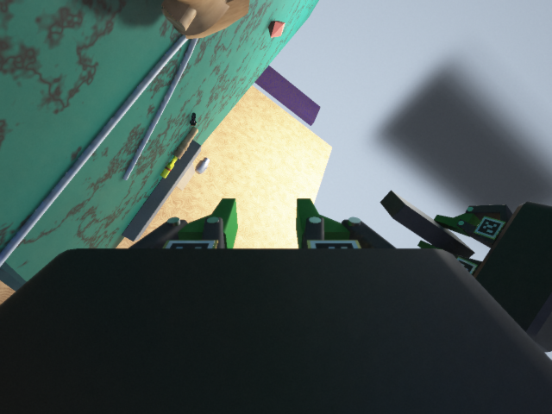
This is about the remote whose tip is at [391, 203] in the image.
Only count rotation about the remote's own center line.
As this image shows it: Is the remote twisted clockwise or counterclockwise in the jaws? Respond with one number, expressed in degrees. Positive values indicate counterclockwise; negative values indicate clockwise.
-20
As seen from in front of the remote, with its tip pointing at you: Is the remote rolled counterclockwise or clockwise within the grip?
Clockwise
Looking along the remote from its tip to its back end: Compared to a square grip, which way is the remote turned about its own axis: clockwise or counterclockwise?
Clockwise
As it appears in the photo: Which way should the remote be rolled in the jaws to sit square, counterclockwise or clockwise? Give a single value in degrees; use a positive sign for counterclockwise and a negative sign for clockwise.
20
